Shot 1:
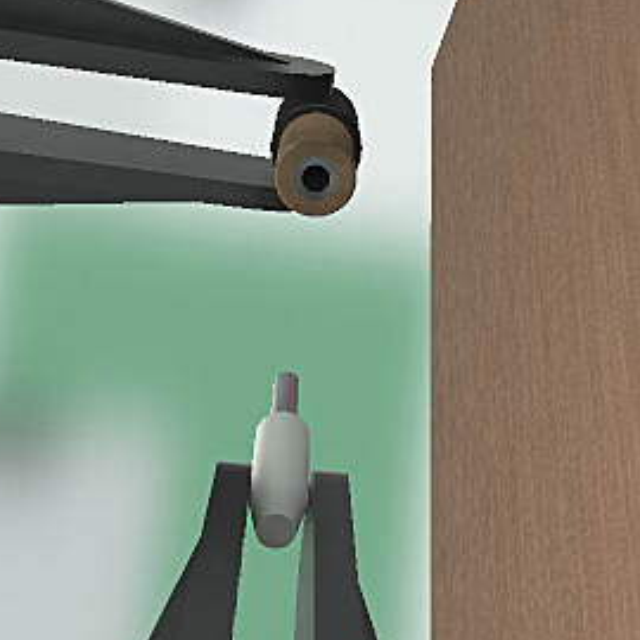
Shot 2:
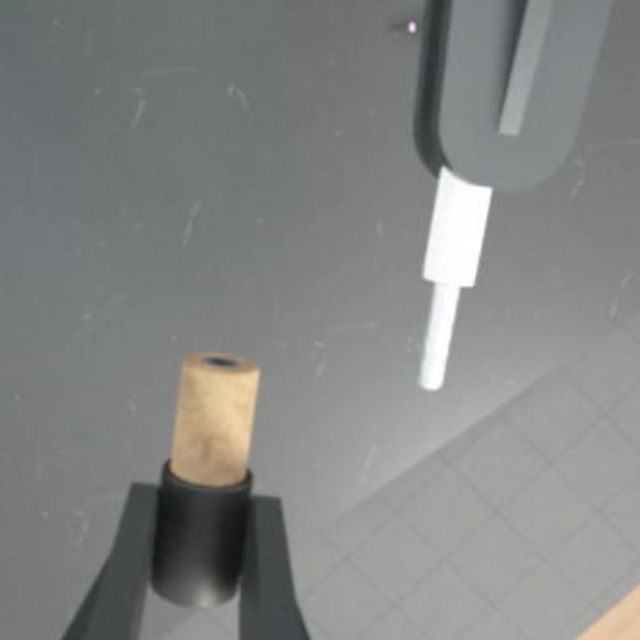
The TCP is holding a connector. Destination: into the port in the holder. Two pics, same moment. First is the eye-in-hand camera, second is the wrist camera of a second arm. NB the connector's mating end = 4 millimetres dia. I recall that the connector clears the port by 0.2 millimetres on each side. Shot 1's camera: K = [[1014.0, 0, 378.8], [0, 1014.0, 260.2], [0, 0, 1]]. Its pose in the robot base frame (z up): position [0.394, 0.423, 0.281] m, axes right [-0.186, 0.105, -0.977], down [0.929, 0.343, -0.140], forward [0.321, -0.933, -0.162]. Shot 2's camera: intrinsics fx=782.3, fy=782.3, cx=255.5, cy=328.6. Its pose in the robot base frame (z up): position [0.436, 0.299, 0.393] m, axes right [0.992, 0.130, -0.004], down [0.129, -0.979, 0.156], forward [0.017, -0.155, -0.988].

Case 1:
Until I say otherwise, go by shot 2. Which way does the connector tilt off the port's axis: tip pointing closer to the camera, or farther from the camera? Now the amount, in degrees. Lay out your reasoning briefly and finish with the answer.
Tip at (428, 386)
30 mm back along its center line: (461, 205)
If it were straight, that would be at (461, 205)
The difference has a component of 0.0 px closer to the camera
At about 0.86 px/mm, that's 0.0 / 0.86 = 0.0 mm
Its back end leans asin(0.0 / 30) = 0° that way
=> 0 degrees
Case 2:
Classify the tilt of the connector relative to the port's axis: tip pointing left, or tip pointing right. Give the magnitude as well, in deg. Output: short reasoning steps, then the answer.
Tip at (428, 386)
30 mm back along its center line: (461, 205)
If it were straight, that would be at (461, 205)
The difference has a component of 0.0 px left
At about 6.43 px/mm, that's 0.0 / 6.43 = 0.0 mm
Its back end leans asin(0.0 / 30) = 0° that way
=> 0 degrees
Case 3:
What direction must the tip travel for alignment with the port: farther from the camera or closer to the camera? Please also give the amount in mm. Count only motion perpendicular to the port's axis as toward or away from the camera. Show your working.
Shot 2: tip at (428, 386), port at (221, 362)
Shot 1: tip at (287, 380), port at (315, 178)
Let g be the gap along the axis, d the offset away from shot 2's camera, and s the offset to the right in shot 2
s ≈ 34.2 mm
In shot 2 it looks 0.2 mm out along the axis: 0.97 g + 0.25 d - 0.03 s = 0.2
In shot 1 it looks -3.9 mm across the axis (right is positive): 0.97 d - 0.25 s = -3.9
Solving: g = 0.0 mm, d = 4.8 mm
=> Closer, 4.8 mm
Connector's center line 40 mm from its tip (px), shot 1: (276, 521)
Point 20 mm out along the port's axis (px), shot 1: (314, 216)
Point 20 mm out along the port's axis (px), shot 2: (236, 241)
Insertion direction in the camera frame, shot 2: [-0.13, 0.97, 0.21]
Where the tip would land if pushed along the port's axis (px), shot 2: (427, 387)
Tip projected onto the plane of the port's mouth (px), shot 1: (287, 380)
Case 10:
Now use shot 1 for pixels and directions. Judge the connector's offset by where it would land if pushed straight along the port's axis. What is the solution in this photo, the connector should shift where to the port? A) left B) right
B
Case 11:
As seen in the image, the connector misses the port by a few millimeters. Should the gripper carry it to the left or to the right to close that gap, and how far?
To the right, 2.7 mm
